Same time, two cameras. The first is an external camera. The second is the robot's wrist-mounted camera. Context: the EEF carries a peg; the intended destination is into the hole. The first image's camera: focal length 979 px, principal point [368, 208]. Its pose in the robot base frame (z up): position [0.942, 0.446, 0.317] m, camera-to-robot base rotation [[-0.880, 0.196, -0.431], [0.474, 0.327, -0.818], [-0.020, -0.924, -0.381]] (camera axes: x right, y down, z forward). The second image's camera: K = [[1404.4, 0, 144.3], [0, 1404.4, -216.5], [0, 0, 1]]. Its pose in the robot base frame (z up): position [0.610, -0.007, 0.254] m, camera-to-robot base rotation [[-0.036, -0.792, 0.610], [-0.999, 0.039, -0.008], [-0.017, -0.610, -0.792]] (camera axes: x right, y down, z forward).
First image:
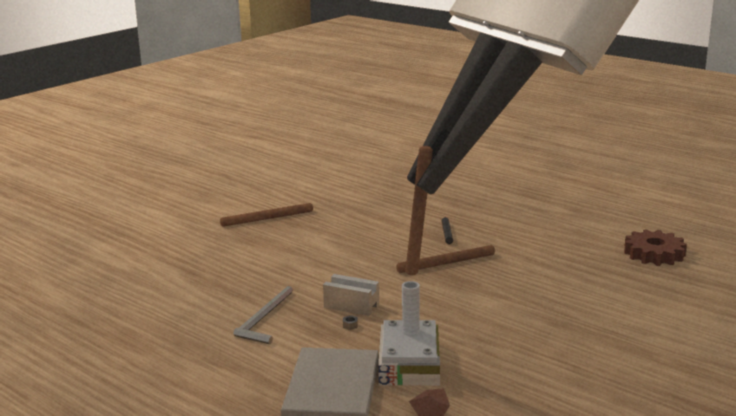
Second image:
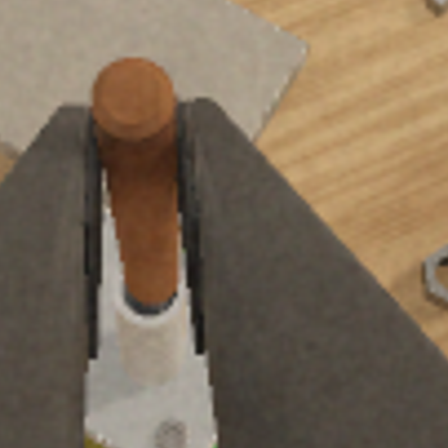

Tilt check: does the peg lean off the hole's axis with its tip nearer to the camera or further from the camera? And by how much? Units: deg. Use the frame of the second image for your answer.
7° further
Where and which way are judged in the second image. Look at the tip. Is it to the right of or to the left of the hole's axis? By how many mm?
0.5 mm right
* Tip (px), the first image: [411, 273]
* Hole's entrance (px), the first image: [410, 285]
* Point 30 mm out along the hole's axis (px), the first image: [410, 239]
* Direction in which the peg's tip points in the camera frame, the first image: [-0.09, 0.94, 0.34]
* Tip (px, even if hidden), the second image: [152, 277]
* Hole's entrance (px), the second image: [149, 288]
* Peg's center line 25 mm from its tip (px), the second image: [147, 234]
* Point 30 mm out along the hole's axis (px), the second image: [145, 211]
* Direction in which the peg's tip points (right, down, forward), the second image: [0.03, 0.51, 0.86]
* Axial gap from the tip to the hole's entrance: 7.4 mm
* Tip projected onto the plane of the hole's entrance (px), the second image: [152, 294]
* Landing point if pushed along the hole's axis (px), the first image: [411, 284]
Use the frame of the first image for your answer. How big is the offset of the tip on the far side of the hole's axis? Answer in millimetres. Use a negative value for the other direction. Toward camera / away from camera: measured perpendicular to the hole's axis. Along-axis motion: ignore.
0.8
